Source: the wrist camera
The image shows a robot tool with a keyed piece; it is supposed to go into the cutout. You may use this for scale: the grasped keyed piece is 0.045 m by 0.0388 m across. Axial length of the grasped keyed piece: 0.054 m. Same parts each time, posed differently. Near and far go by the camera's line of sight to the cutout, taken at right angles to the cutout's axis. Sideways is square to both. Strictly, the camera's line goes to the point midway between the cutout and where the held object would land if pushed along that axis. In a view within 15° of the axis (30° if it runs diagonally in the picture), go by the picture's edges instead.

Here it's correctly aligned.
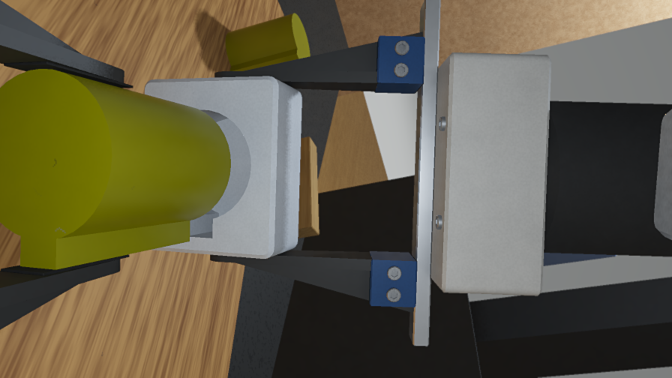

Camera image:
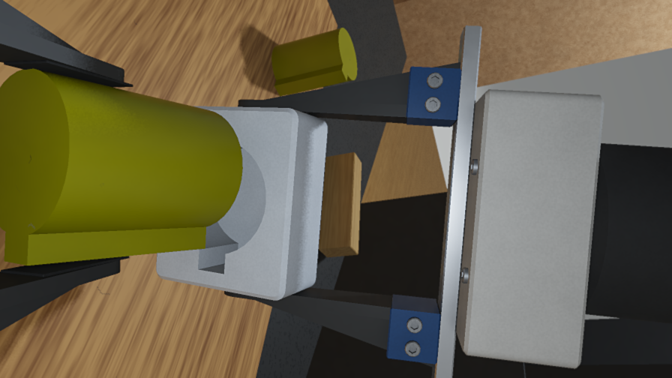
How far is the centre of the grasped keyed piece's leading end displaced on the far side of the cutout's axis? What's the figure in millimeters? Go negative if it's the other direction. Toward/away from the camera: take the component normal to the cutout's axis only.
-0.2
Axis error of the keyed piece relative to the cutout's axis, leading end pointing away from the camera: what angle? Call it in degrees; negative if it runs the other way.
-8
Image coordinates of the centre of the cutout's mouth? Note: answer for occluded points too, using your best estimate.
(216,197)
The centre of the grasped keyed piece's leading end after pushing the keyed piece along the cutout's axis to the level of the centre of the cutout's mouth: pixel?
(217,170)

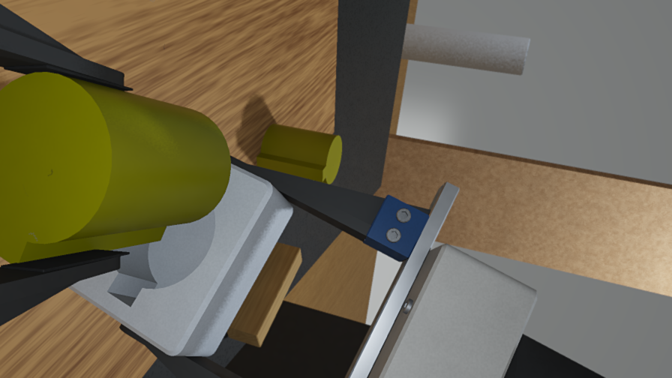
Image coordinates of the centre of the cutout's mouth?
(161,230)
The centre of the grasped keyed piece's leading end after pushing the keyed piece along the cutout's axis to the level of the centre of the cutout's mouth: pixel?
(192,176)

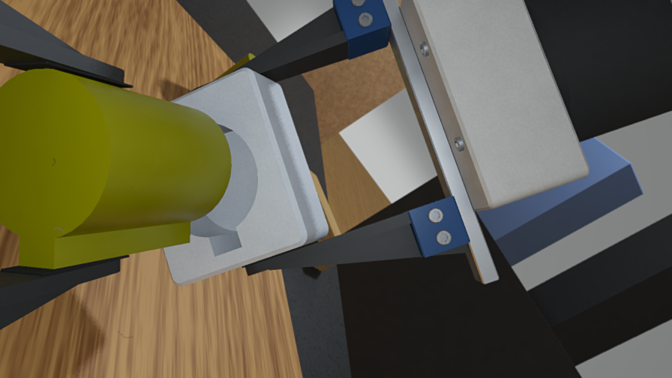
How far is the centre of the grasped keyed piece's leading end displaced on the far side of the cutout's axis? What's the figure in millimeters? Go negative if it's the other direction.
5.1
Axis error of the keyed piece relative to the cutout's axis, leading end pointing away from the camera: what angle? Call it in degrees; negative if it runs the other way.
0
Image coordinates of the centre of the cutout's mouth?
(205,180)
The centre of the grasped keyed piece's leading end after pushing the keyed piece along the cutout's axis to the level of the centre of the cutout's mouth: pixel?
(193,165)

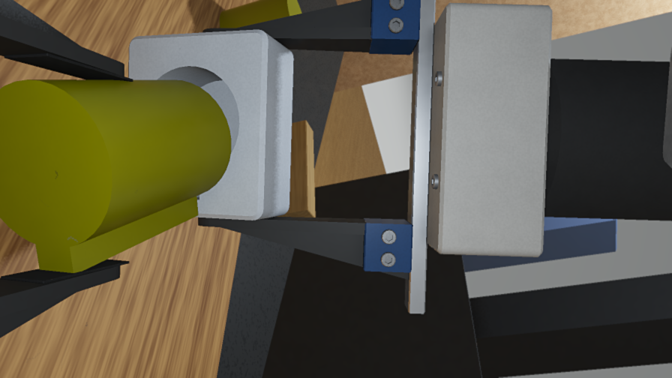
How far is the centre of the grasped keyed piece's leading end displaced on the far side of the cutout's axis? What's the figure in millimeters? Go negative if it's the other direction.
-2.5
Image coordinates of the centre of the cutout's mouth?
(187,123)
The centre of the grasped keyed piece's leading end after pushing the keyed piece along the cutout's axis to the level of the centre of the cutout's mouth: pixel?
(190,141)

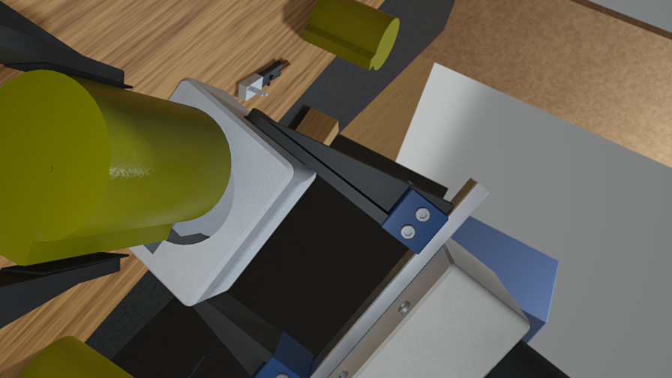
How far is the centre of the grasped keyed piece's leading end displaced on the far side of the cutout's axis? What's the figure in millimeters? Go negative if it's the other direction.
-3.3
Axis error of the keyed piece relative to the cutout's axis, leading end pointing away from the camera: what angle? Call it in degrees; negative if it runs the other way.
0
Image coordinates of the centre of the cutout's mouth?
(182,188)
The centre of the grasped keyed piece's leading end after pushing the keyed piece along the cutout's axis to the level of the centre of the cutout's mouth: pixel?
(191,164)

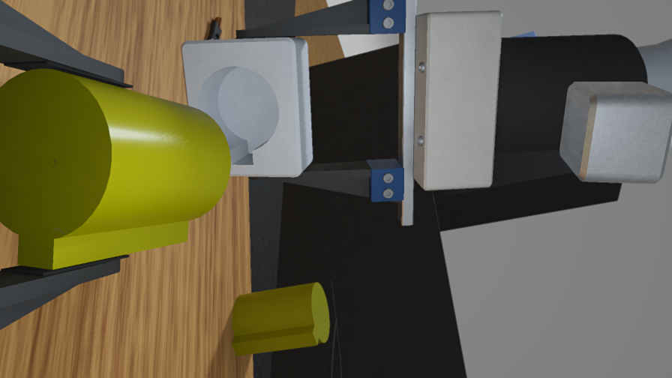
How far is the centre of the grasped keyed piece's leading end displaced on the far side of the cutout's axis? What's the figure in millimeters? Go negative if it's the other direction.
-1.4
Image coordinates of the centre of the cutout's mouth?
(237,110)
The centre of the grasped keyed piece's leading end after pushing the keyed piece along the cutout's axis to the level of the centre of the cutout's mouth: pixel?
(248,127)

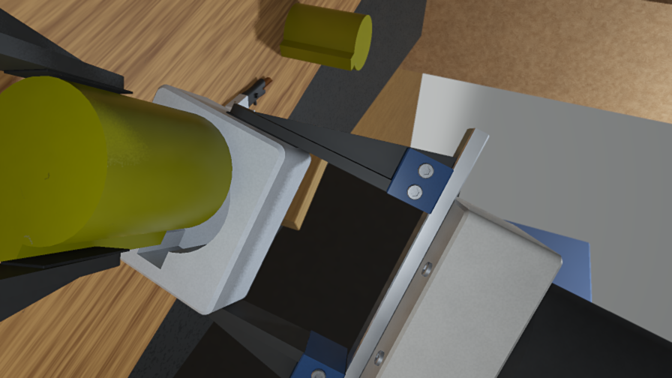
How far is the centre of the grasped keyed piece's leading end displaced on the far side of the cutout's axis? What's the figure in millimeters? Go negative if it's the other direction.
-2.9
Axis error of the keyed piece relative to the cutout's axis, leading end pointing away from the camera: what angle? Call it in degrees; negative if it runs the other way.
0
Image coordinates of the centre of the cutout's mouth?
(178,195)
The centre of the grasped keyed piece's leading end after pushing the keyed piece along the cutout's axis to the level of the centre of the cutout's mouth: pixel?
(186,170)
